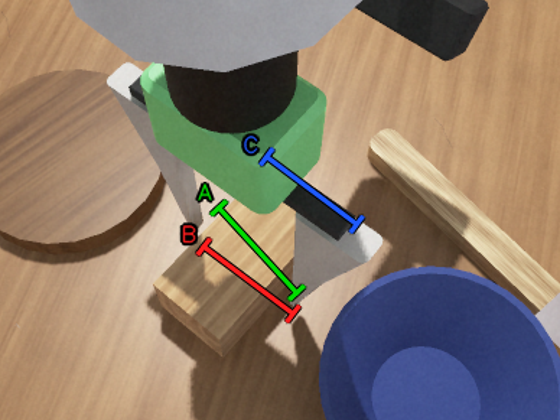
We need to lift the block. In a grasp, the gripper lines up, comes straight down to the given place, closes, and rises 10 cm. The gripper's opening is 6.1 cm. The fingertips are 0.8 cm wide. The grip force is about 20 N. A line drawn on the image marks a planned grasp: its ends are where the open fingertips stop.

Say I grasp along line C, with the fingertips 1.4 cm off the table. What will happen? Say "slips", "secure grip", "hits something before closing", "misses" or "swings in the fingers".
misses
